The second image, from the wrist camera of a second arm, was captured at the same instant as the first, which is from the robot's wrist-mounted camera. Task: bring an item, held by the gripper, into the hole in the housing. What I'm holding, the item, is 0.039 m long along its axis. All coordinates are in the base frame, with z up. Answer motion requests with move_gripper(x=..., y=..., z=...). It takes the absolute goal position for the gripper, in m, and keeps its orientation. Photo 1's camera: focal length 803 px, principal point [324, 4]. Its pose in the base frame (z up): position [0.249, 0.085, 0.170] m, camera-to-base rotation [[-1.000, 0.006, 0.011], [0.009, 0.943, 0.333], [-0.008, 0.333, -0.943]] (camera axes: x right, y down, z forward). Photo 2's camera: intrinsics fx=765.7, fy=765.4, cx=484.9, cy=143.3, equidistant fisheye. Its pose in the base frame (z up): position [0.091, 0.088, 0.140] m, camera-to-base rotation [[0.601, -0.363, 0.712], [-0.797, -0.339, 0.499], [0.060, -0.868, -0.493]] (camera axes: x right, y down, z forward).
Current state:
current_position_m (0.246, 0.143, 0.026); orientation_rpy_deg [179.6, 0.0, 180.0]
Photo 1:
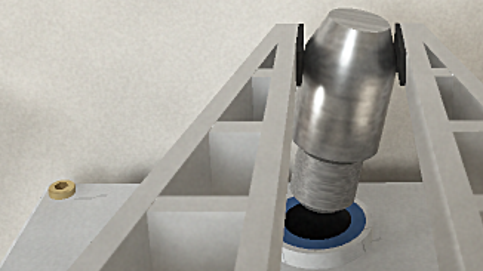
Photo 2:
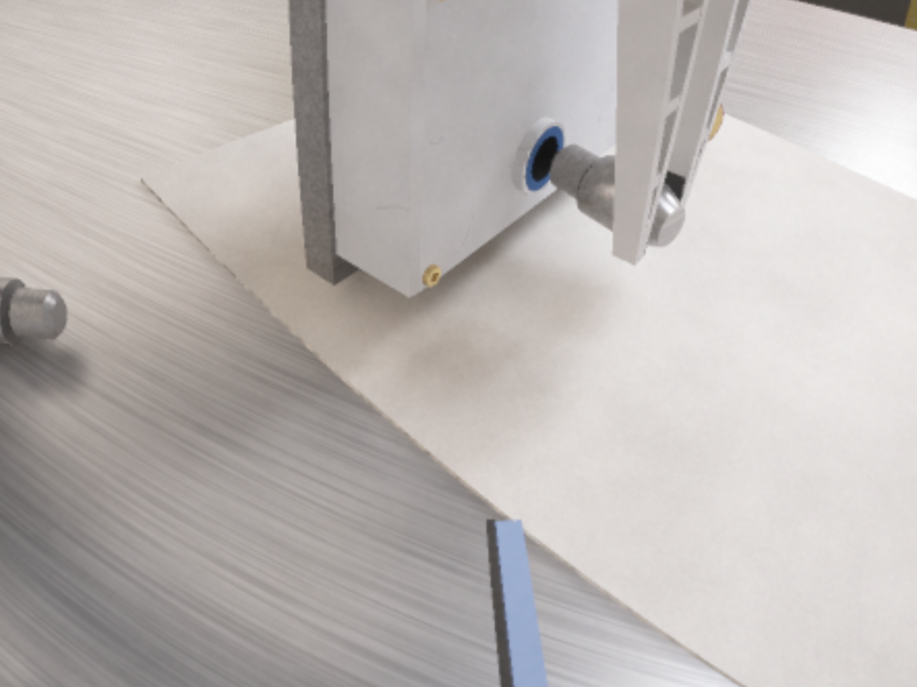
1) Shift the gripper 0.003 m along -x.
move_gripper(x=0.243, y=0.143, z=0.026)
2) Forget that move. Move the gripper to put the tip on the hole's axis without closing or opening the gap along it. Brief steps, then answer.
Now at (0.246, 0.143, 0.026)
Move by (0.001, 0.000, -0.001)
x: 0.246 + 0.001 = 0.247
y: 0.143 + 0.000 = 0.143
z: 0.026 - 0.001 = 0.025
So: move_gripper(x=0.247, y=0.143, z=0.025)
